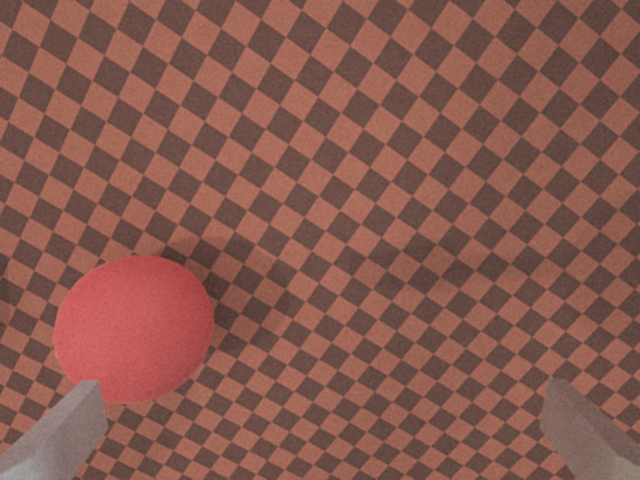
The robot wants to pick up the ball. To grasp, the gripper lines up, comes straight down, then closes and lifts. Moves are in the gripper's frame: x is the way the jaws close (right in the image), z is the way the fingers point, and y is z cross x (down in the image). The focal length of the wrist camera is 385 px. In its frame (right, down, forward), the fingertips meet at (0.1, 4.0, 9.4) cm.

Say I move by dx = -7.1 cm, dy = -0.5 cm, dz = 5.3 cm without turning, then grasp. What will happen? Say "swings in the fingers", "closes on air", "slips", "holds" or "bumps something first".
holds
